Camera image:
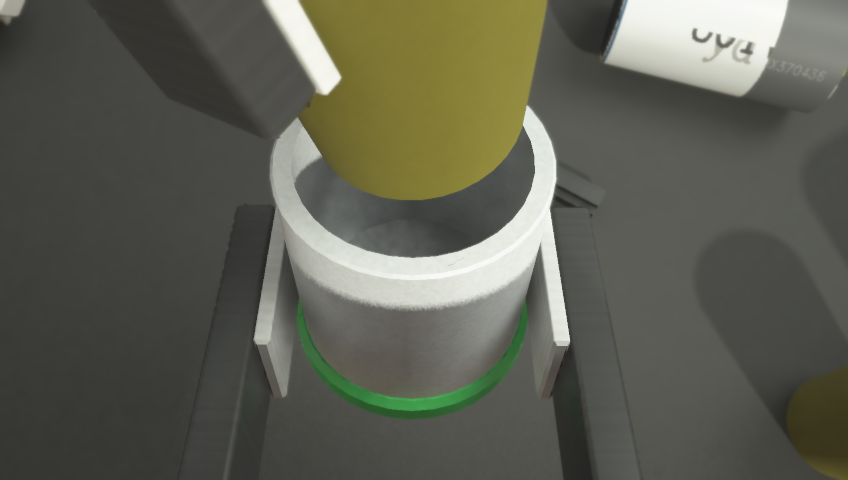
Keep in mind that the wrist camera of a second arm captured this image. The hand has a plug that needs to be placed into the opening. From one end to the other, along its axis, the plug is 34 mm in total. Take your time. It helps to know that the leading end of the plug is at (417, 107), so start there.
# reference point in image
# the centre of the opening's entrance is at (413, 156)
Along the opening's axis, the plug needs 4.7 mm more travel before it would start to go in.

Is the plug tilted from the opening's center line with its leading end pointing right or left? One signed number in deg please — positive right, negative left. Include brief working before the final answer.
Leading end at (417, 107)
10 mm back along its center line: (407, 52)
If it were straight, that would be at (418, 43)
The difference has a component of 10.7 px left
At about 8.83 px/mm, that's 10.7 / 8.83 = 1.2 mm
Its rear end leans asin(1.2 / 10) = 7° that way, so its leading end points right
Answer: 7
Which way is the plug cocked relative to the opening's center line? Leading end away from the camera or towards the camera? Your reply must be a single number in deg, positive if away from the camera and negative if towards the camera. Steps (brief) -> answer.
Leading end at (417, 107)
10 mm back along its center line: (407, 52)
If it were straight, that would be at (418, 43)
The difference has a component of 8.1 px towards the camera
At about 5.9 px/mm, that's 8.1 / 5.9 = 1.4 mm
Its rear end leans asin(1.4 / 10) = 8° that way, so its leading end points away from the camera
Answer: 8
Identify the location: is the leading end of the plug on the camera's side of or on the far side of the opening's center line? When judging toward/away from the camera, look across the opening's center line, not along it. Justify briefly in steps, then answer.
Leading end at (417, 107), opening at (413, 156)
Gap along the axis ≈ 4.7 mm
Pushed straight in, it lands at (417, 133)
Its miss has a component of 23.0 px away from the camera
Scale that way ≈ 5.77 px/mm
Offset = 23.0 / 5.77 = 4.0 mm
Answer: far side
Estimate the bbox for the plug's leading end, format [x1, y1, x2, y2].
[313, 26, 525, 200]
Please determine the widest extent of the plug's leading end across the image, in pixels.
214
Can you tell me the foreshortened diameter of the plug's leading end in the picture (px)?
171
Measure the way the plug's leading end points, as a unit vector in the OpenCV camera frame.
[0.11, 0.44, 0.89]
